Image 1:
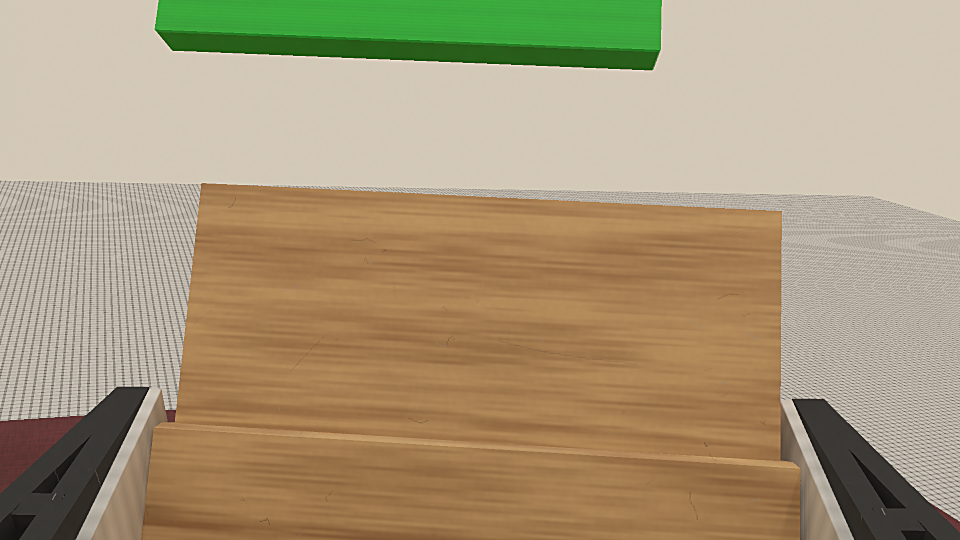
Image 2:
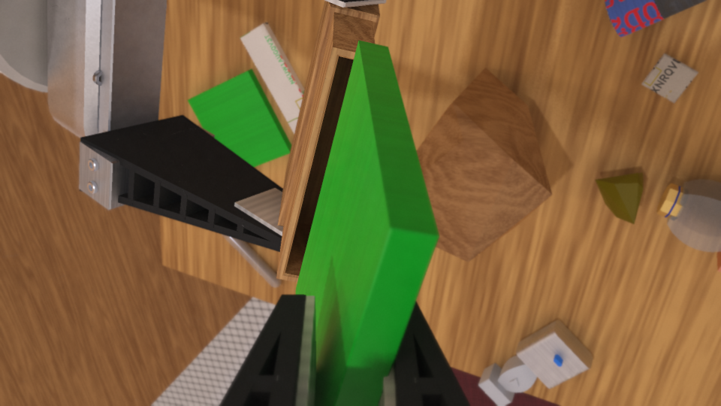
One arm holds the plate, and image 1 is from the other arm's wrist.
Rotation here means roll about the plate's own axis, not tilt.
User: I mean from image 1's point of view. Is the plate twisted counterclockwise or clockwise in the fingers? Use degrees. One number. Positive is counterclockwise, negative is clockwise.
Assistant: 13

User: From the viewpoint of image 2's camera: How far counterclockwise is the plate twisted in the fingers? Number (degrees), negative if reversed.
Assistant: -13

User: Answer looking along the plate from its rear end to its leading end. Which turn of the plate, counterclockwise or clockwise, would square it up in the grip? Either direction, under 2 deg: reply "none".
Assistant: Counterclockwise
